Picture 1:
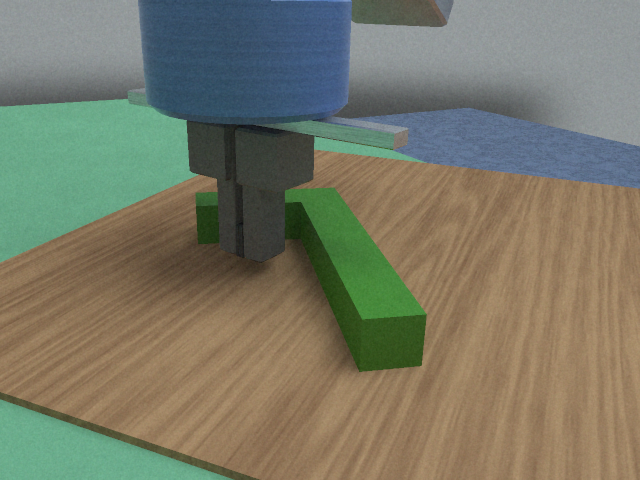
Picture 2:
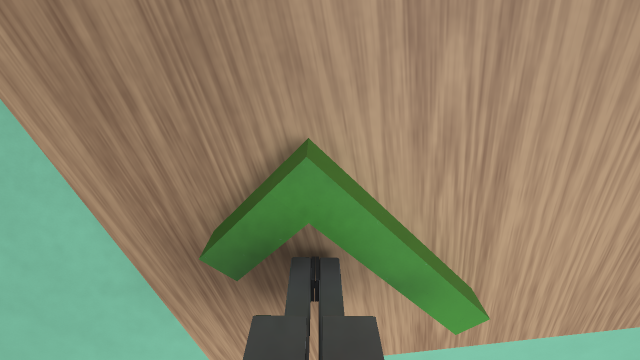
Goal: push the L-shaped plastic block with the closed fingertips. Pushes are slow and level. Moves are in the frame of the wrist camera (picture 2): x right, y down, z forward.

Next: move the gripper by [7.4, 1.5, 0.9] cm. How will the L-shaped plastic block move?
It slides, and turns counterclockwise by about 15° (seen from above).

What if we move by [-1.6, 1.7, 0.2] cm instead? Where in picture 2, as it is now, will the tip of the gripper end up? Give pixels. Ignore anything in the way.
[283, 298]
